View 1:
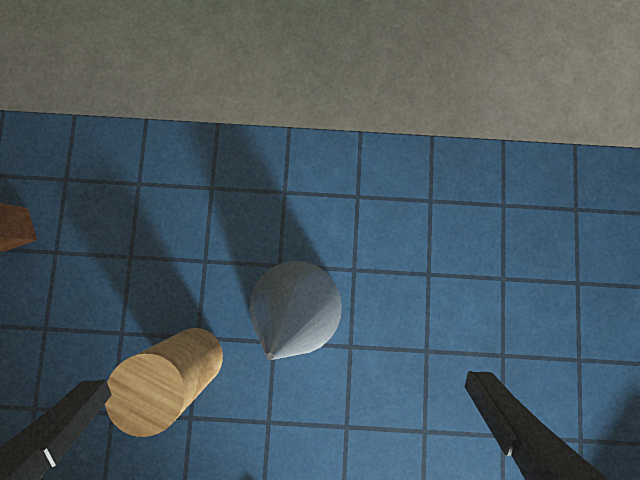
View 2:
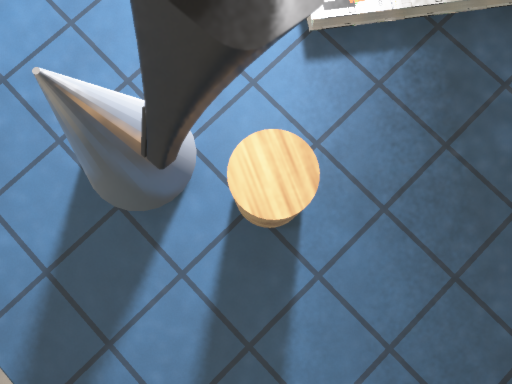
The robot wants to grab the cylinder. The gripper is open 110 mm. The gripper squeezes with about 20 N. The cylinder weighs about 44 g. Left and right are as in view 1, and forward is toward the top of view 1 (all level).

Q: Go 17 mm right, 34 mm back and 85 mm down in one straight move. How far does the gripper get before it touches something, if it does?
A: All the way
